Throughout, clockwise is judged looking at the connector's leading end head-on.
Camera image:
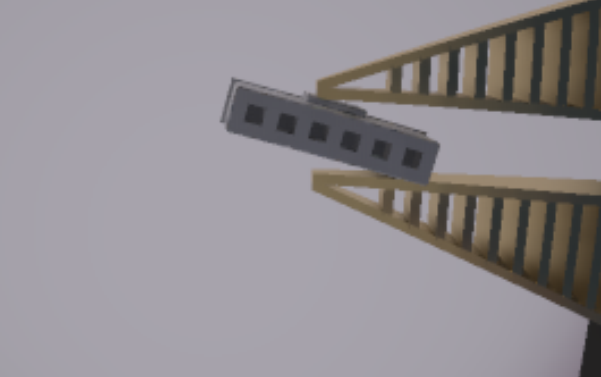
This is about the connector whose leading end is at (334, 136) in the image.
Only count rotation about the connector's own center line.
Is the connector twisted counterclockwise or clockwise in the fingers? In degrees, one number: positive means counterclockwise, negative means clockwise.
-13
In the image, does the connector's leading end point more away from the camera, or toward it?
toward
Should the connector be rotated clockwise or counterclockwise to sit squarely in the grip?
counterclockwise
